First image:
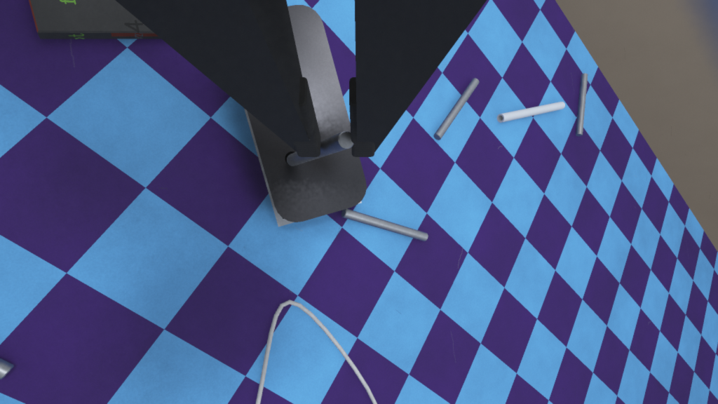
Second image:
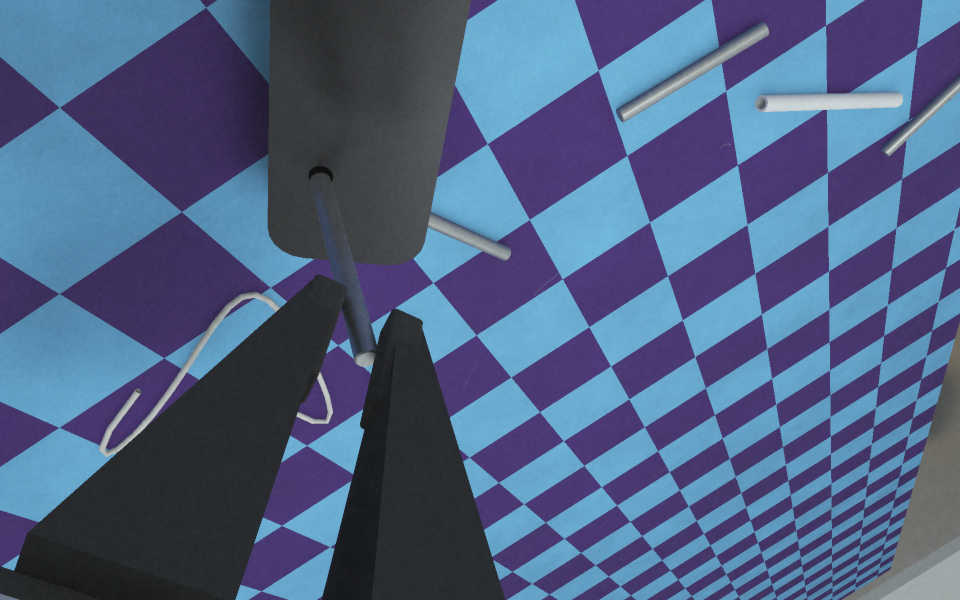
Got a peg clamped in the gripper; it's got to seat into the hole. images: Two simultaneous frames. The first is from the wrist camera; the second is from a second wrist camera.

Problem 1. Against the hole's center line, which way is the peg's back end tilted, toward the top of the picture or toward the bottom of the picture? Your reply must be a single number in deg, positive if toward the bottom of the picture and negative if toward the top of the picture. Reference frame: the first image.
-1
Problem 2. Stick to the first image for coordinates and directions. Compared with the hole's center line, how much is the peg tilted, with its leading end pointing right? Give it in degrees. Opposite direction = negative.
-13
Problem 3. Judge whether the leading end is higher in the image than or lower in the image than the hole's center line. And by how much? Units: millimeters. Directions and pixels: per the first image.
Lower, 0.9 mm
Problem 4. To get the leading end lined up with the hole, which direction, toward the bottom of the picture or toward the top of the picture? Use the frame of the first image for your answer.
Up
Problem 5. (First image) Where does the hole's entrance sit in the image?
(292, 158)
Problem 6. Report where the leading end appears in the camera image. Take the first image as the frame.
(292, 160)
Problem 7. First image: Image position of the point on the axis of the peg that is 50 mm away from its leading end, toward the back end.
(329, 146)
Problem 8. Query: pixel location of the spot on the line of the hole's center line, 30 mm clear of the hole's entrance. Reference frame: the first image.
(295, 150)
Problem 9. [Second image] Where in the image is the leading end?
(319, 180)
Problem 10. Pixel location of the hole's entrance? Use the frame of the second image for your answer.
(320, 176)
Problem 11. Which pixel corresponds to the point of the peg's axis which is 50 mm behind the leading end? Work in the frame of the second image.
(354, 309)
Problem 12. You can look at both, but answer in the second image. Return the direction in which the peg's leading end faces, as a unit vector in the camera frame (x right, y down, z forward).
[-0.31, -0.72, 0.62]
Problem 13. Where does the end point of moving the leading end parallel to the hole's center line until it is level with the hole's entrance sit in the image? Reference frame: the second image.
(320, 178)
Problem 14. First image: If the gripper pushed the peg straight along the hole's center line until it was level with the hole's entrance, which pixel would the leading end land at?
(292, 160)
